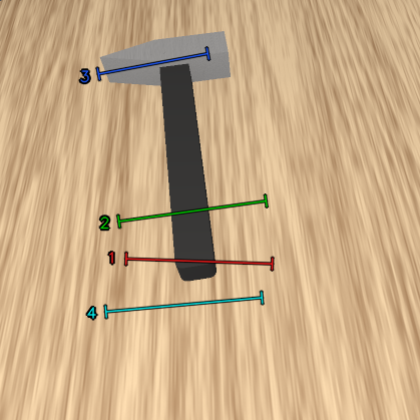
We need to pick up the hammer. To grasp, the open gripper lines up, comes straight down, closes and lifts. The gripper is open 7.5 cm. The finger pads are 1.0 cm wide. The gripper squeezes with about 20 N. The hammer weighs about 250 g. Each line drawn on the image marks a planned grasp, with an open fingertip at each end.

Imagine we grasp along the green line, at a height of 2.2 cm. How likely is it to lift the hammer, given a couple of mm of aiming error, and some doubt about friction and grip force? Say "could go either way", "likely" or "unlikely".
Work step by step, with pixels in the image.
Open fingertips: (118, 221) and (265, 200)
Way in: clear.
Between the pads: nothing. They close 0.7 cm short of it.
Answer: unlikely
